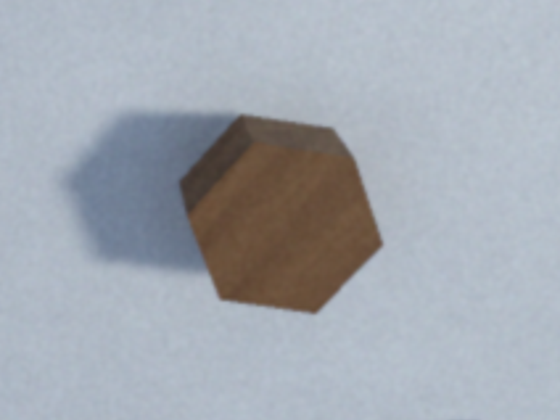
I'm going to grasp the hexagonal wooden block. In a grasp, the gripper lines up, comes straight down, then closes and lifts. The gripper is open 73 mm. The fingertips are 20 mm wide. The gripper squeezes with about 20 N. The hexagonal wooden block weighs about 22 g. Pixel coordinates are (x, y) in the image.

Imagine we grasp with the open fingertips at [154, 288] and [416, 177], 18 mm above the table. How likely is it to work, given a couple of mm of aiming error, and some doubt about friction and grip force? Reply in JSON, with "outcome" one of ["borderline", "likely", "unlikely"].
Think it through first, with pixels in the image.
Way in: clear.
The fingers overlap it by 4 mm from their tips.
Width at the pads: 45 mm
Once gripped, the pads press on it head-on.
Weight: about 22 g
Center of mass: [277, 212], 3 mm horizontally from the middle of where it's gripped
The pads can hold that.
Answer: {"outcome": "likely"}
